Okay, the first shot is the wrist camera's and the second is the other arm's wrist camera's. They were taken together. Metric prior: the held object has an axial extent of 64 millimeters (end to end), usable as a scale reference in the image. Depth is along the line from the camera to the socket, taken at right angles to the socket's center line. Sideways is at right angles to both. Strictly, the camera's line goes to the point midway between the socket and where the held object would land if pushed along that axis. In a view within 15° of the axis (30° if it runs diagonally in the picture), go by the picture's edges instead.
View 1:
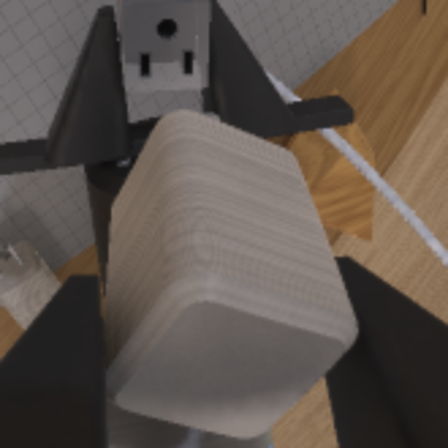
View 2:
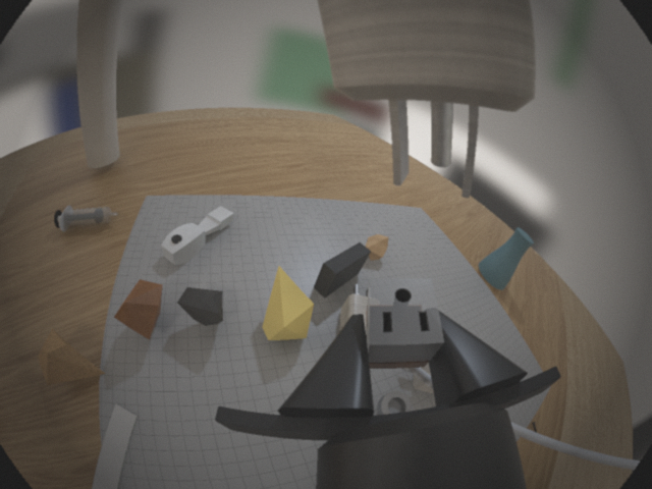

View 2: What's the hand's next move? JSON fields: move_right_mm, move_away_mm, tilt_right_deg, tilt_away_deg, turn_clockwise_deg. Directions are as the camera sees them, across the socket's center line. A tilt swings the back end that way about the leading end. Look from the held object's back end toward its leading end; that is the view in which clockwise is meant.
{"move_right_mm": 0.0, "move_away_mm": 0.3, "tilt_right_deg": 5, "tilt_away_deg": 0, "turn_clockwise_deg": -25}
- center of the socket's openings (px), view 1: x=166, y=47
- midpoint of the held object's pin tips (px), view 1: x=196, y=143
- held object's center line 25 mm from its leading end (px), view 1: x=207, y=211
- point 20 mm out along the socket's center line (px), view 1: x=177, y=79
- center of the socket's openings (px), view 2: x=404, y=308
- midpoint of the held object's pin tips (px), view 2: x=437, y=174
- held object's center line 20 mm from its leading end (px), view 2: x=437, y=75
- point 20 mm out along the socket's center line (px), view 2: x=415, y=271
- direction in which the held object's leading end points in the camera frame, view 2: [0.17, 0.76, 0.63]
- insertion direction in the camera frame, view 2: [0.09, 0.73, 0.67]
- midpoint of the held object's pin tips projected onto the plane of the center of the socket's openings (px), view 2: x=404, y=309
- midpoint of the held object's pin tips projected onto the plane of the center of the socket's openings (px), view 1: x=166, y=48
